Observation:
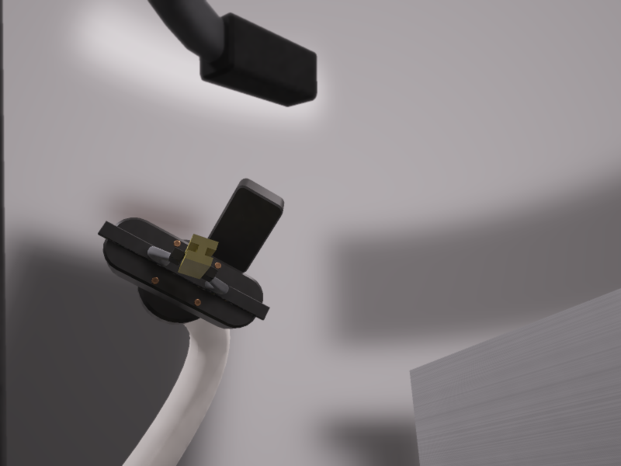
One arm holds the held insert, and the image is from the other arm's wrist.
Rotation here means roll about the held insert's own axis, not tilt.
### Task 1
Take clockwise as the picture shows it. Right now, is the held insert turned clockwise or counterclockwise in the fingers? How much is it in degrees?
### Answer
counterclockwise, 10°

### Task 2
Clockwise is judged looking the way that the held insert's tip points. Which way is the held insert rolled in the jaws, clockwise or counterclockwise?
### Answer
clockwise

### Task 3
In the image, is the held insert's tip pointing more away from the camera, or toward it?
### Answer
toward
